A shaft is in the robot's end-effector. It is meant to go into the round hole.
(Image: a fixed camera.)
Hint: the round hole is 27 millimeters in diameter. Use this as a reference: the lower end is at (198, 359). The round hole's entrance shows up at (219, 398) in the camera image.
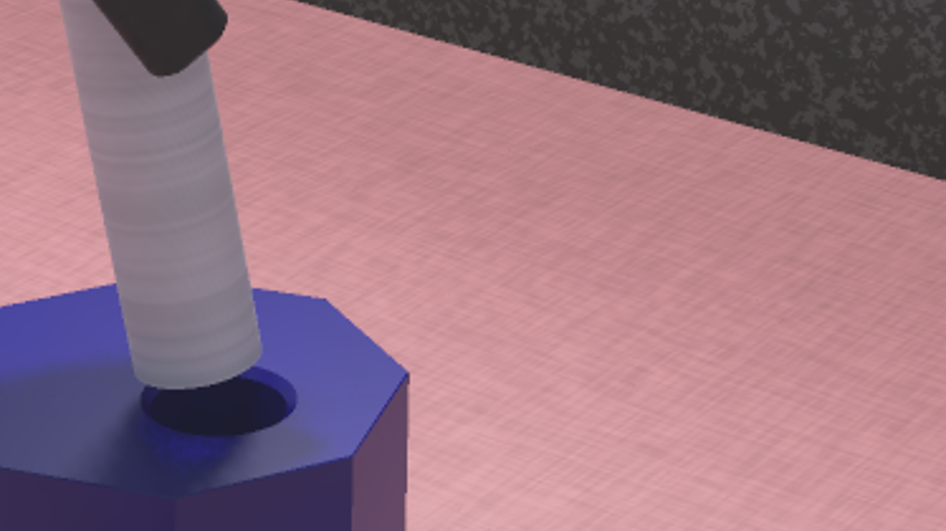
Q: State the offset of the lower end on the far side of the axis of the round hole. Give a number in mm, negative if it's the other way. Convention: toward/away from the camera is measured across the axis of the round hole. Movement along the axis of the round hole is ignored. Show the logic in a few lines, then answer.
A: Lower end at (198, 359), round hole at (219, 398)
Gap along the axis ≈ 8.2 mm
Pushed straight in, it lands at (198, 396)
Its miss has a component of 2.3 px away from the camera
Scale that way ≈ 2.38 px/mm
Offset = 2.3 / 2.38 = 1.0 mm
Answer: +1.0
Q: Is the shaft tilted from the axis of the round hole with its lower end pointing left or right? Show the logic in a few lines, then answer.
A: Lower end at (198, 359)
50 mm back along its center line: (152, 123)
If it were straight, that would be at (195, 123)
The difference has a component of 43.4 px left
At about 5.3 px/mm, that's 43.4 / 5.3 = 8.2 mm
Its upper end leans asin(8.2 / 50) = 9° that way, so its lower end points right
Answer: Right
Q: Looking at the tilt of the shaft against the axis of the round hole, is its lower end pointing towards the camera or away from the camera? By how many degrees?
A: 2° towards
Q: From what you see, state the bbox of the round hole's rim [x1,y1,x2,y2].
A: [150, 367, 287, 431]
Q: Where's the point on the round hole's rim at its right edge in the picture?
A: (287, 397)
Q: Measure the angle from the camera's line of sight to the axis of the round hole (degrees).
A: 62
